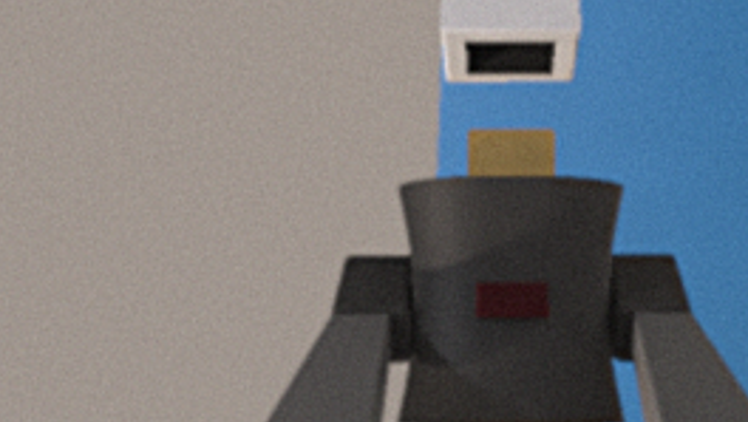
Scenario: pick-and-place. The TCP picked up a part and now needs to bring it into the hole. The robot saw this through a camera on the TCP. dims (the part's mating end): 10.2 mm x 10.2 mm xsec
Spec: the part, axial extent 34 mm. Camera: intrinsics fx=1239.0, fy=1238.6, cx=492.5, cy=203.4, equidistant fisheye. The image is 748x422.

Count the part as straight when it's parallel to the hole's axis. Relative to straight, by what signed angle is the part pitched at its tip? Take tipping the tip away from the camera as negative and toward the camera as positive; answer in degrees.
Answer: +8.7°
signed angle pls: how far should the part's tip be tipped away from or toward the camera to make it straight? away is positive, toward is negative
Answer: +8.7°
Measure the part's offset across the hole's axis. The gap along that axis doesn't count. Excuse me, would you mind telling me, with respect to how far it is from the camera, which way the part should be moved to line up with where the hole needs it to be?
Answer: Nearer the camera
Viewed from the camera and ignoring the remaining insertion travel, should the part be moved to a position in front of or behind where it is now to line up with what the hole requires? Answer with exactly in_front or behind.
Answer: in_front
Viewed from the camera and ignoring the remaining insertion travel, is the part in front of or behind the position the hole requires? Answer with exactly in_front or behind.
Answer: behind
